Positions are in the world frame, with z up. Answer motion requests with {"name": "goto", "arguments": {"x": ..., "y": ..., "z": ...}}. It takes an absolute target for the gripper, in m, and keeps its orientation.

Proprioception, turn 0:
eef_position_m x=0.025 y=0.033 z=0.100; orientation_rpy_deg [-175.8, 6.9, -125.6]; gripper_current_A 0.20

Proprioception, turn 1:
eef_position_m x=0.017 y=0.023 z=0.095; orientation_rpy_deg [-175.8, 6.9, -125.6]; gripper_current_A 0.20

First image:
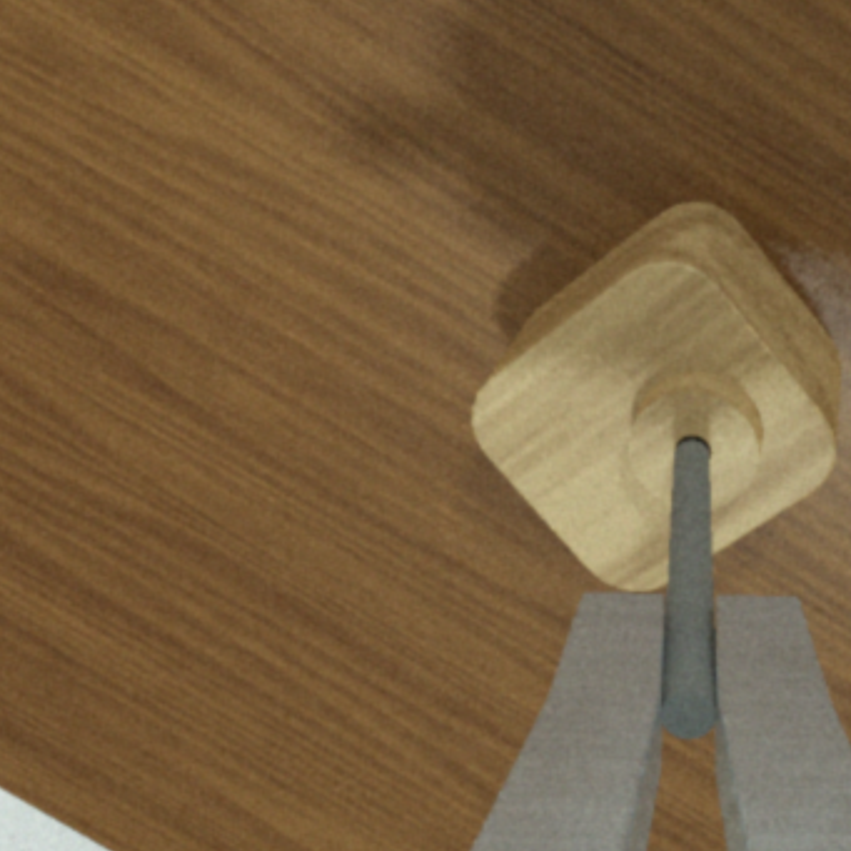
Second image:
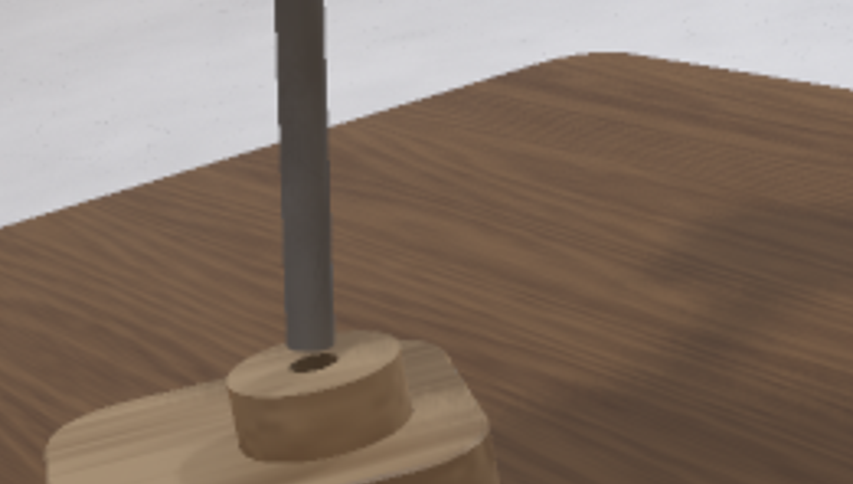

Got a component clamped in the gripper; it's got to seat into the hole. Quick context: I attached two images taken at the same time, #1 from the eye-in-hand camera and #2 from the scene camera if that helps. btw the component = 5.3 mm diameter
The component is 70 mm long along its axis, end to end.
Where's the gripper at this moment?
x=0.017 y=0.023 z=0.095

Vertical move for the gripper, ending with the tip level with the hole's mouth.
{"name": "goto", "arguments": {"x": 0.017, "y": 0.023, "z": 0.093}}

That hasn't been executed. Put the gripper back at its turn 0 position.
{"name": "goto", "arguments": {"x": 0.025, "y": 0.033, "z": 0.100}}

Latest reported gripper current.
0.20 A
